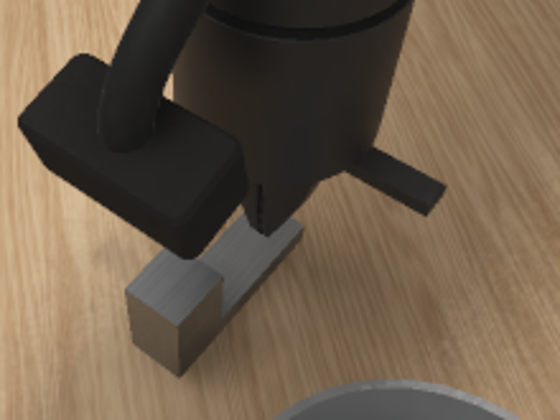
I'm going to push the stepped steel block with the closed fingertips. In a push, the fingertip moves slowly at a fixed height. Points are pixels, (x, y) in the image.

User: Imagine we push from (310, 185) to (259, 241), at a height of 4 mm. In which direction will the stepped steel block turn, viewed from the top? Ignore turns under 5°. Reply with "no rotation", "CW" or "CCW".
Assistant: no rotation
